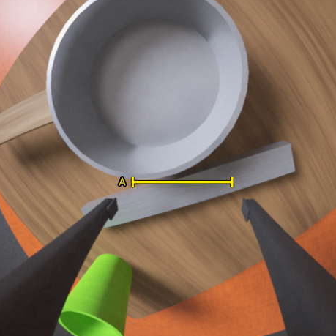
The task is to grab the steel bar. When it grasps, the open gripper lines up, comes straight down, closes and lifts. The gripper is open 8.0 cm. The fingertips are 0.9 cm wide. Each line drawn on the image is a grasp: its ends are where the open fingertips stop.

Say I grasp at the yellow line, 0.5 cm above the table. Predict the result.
A finger hits the steel bar on the way in.
